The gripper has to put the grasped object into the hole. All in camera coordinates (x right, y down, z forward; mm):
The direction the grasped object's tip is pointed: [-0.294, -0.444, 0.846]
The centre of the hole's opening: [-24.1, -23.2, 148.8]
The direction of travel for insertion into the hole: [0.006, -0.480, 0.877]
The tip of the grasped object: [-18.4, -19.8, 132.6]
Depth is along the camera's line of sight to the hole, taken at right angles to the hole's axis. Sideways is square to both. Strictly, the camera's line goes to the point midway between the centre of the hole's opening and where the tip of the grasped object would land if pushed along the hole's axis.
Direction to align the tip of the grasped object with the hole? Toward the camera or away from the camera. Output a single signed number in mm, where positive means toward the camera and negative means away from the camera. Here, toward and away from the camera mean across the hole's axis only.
-7
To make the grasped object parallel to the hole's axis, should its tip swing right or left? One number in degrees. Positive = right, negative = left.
15
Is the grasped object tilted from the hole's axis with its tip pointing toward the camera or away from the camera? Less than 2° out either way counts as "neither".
away
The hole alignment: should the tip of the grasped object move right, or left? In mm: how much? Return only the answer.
left, 3 mm
